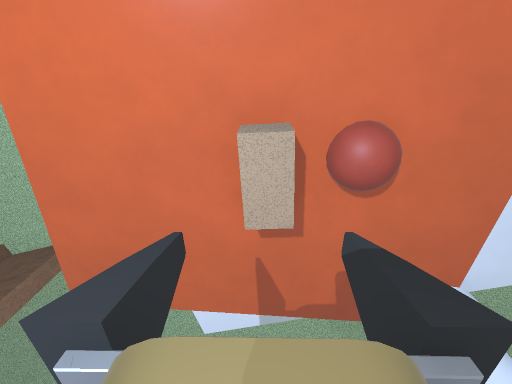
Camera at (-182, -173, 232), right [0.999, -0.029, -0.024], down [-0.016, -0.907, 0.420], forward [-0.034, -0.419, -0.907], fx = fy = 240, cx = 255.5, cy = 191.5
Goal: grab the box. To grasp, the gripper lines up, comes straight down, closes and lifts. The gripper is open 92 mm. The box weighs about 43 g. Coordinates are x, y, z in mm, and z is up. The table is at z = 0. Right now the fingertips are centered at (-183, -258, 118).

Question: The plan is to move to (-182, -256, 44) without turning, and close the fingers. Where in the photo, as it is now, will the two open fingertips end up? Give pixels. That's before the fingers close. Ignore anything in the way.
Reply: (210, 187) and (318, 187)

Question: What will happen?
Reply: The fingers miss it, and close on air.
